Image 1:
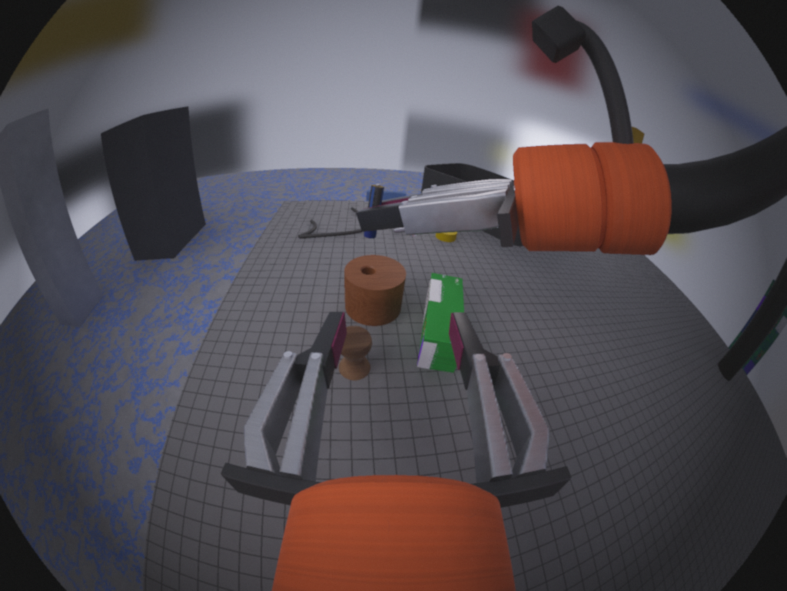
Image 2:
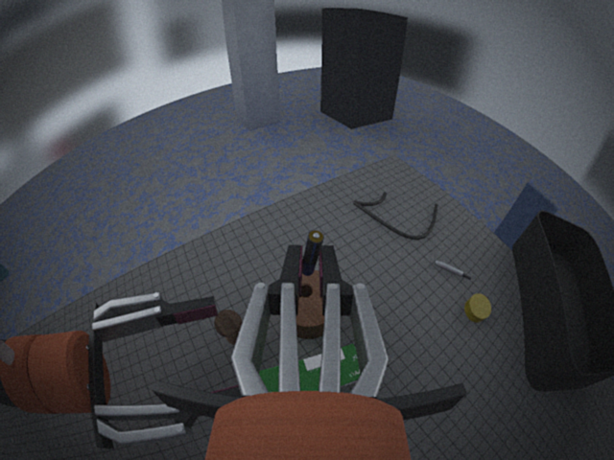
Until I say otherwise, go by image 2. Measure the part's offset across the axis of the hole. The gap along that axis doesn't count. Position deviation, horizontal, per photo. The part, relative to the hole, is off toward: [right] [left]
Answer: Right

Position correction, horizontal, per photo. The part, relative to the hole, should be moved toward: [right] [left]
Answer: Left

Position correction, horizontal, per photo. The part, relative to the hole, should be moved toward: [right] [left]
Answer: Left

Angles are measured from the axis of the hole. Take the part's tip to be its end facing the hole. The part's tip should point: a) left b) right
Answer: b

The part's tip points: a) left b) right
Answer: a

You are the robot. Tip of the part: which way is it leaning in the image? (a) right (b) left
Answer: b
